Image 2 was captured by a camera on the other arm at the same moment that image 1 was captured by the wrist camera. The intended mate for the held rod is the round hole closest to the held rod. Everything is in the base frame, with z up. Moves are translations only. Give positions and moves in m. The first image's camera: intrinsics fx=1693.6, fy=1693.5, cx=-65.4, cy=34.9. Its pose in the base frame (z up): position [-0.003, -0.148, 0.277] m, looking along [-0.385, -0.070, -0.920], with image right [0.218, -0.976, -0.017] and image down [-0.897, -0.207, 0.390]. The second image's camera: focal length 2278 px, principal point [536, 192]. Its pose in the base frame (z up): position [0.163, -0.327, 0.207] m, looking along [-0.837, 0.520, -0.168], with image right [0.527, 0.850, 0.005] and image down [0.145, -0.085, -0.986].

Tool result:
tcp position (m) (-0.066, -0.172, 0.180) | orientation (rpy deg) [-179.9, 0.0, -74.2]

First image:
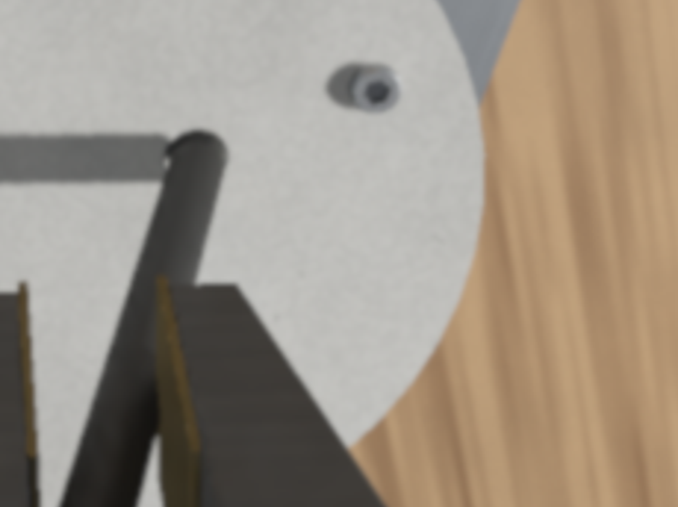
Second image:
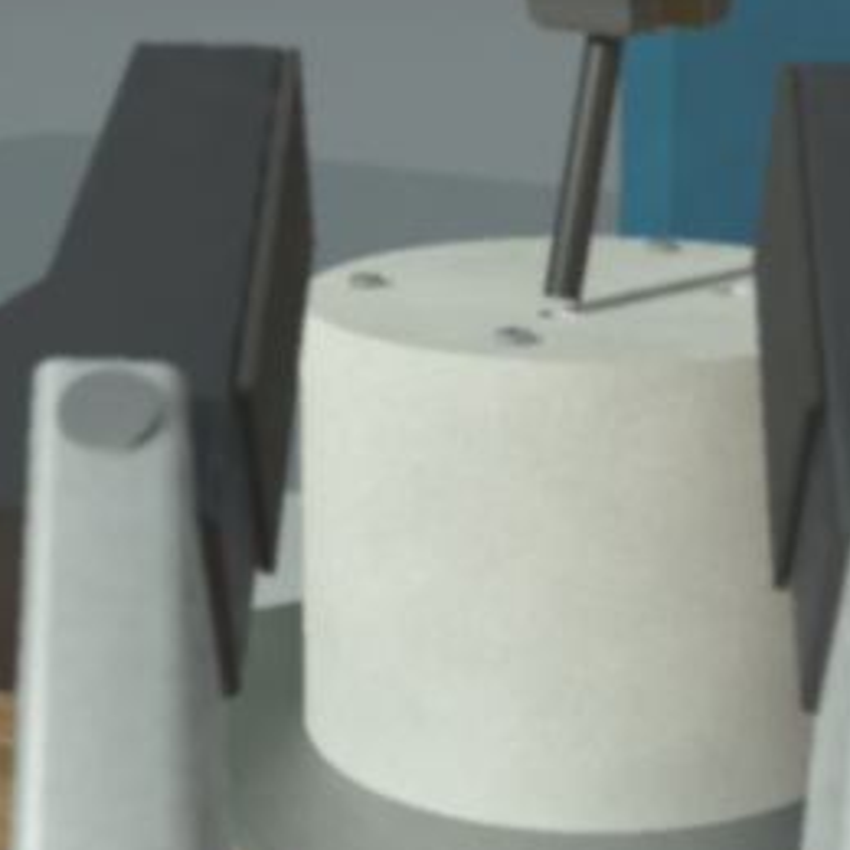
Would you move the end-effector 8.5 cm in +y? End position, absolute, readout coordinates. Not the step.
(-0.066, -0.087, 0.180)
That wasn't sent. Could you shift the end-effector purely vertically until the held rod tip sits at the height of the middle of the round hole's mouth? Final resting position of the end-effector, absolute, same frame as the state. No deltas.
(-0.066, -0.172, 0.178)
